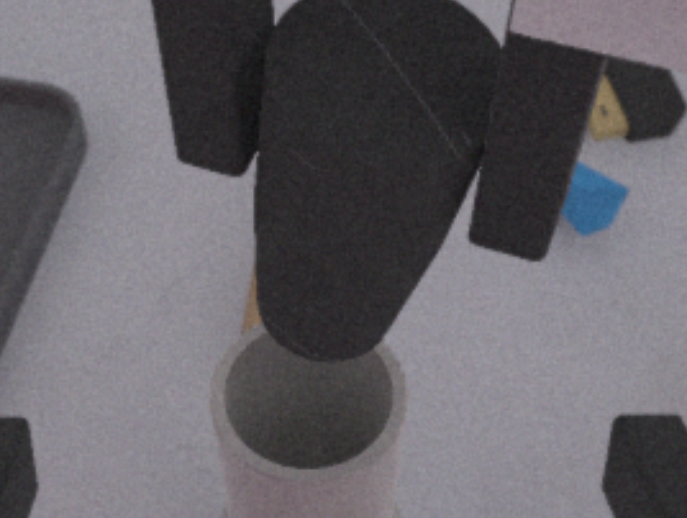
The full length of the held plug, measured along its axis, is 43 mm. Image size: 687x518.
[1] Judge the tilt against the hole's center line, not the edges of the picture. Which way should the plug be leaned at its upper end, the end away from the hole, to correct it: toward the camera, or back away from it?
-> Back away from it

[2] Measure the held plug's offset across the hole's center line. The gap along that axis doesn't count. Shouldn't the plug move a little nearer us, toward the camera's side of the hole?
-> Yes

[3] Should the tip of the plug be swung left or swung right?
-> It should be swung right.

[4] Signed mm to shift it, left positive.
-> 2 mm

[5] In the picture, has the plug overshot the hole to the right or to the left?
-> It has overshot to the right.
